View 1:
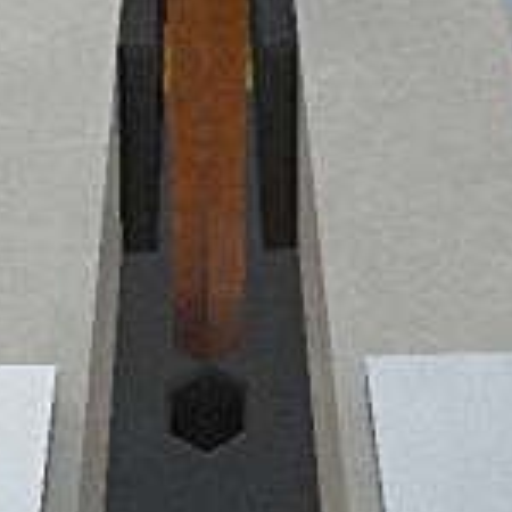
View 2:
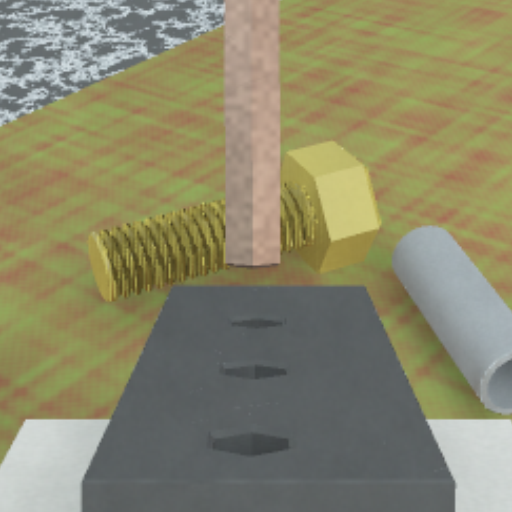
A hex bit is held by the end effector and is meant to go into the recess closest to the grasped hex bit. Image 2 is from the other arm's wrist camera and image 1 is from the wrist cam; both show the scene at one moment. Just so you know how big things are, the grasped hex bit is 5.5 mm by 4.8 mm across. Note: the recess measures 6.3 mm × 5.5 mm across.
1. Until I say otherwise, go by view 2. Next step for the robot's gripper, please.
It's lined up and straight, so slide it straight in.
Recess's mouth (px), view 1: (206, 408)
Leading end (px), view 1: (207, 332)
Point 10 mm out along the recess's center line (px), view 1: (205, 326)
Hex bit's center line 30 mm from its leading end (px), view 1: (207, 44)
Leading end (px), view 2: (253, 264)
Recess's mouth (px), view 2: (254, 368)
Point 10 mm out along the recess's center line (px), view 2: (255, 259)
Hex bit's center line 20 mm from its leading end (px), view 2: (252, 39)
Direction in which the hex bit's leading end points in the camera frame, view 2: [0.00, 0.99, 0.11]
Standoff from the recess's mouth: 10 mm
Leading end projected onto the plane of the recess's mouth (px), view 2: (253, 368)
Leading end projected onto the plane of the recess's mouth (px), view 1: (208, 410)
